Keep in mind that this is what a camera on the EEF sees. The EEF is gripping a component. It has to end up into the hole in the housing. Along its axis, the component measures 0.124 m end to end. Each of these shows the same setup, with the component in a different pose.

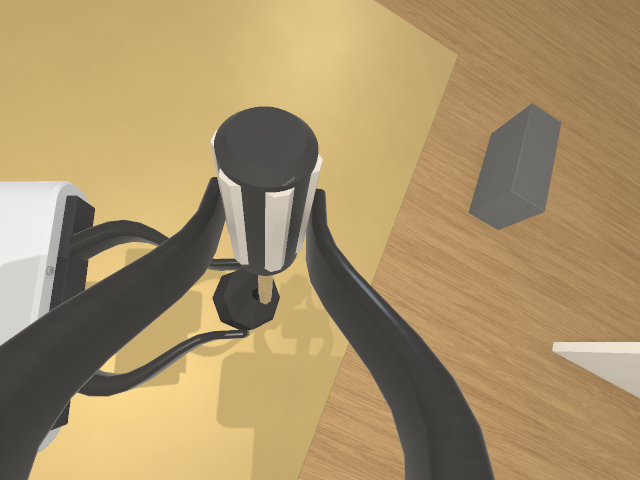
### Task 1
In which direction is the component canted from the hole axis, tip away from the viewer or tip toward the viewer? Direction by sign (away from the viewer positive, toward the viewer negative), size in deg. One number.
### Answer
30
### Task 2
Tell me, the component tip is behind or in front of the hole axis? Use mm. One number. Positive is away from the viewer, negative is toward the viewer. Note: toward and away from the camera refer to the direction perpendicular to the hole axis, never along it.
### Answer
-1
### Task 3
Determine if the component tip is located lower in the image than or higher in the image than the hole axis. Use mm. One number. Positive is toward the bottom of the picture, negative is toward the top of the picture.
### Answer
3

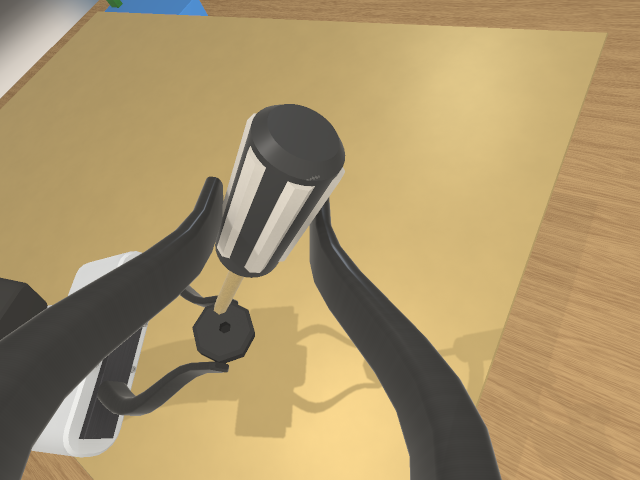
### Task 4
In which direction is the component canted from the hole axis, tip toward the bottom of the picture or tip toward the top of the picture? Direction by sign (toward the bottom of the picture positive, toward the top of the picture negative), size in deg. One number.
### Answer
4
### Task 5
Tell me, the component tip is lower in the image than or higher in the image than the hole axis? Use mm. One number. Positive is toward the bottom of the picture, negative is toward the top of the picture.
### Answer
-3
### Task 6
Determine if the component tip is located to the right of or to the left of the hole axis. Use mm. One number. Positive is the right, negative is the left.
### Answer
0

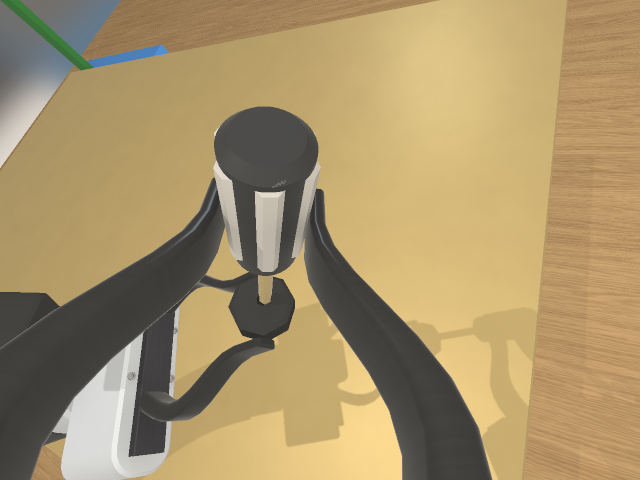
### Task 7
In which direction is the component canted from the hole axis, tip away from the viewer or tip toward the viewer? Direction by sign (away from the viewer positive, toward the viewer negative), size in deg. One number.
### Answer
6
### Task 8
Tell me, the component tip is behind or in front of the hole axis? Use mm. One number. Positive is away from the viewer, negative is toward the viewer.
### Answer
-1
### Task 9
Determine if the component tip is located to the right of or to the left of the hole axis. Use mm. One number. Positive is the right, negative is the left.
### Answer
1

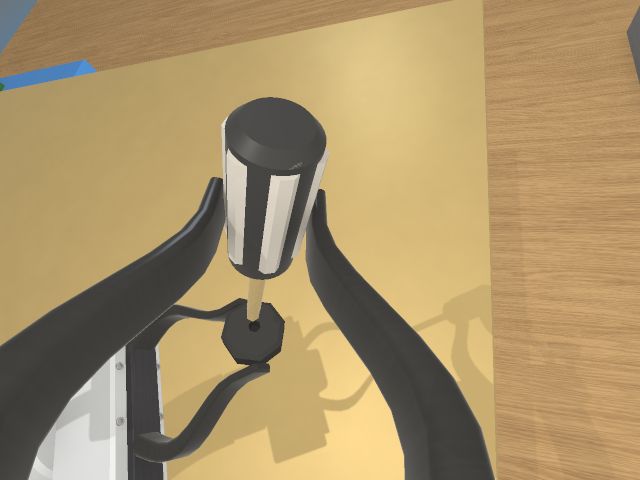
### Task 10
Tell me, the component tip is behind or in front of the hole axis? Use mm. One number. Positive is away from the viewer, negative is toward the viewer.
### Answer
0

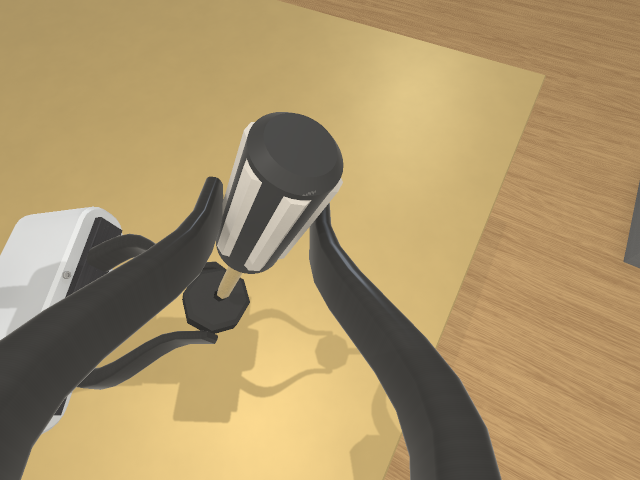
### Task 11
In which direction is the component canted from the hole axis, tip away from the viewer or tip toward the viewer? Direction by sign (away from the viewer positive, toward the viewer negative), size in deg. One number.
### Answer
0
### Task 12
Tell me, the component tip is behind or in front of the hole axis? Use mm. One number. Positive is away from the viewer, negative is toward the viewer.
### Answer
-1
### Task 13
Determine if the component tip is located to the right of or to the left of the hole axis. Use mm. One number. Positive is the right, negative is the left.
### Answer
1
